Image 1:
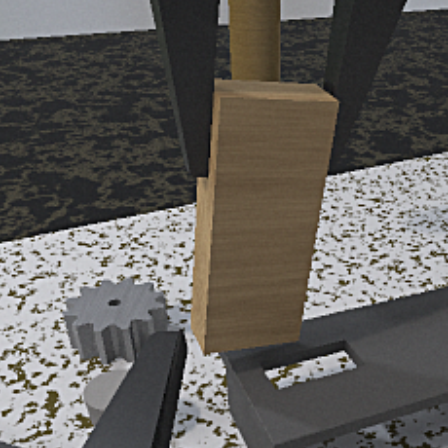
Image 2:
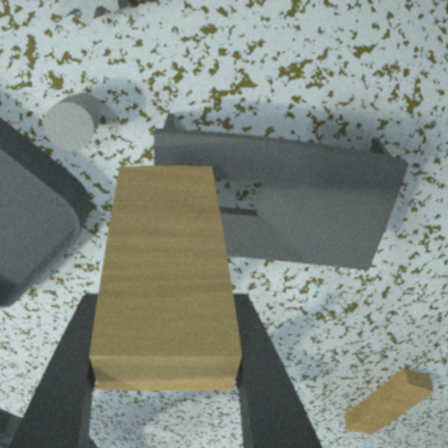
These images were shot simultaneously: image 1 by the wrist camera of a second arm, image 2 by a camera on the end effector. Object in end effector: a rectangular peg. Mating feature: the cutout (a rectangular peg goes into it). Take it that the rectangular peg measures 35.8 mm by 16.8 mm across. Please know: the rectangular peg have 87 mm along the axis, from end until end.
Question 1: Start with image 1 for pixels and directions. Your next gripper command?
Tilt the rectangular peg's rear end 7° to the left, pivoting on its tip. Shift the rectangular peg 0.0248 m to the right and 0.0025 m nearer to the camera. Then slide it straight in.
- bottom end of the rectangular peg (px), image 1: (244, 333)
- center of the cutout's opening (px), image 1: (312, 363)
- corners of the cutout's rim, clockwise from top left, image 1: (258, 361), (345, 339), (365, 364), (275, 389)
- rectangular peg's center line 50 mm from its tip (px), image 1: (258, 208)
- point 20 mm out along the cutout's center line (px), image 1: (313, 319)
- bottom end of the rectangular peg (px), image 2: (165, 183)
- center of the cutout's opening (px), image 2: (219, 196)
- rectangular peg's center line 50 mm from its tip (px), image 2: (165, 270)
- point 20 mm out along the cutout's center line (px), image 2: (218, 221)
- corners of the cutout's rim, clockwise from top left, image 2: (178, 175), (262, 183), (257, 216), (177, 209)
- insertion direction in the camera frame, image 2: [0.12, -0.71, 0.70]
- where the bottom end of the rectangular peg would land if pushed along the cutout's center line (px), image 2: (169, 169)
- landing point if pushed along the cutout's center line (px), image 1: (246, 360)
